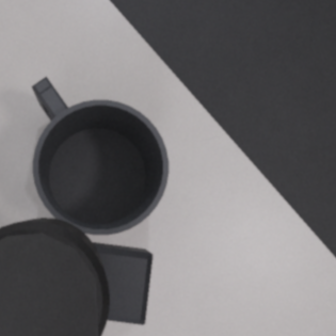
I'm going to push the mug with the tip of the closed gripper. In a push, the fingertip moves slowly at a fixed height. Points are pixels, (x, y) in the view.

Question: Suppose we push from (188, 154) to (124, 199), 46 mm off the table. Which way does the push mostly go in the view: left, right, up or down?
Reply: left

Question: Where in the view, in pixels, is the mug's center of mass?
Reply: (93, 166)

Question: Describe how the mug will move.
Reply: It slides, and turns clockwise by about 40° (seen from above).
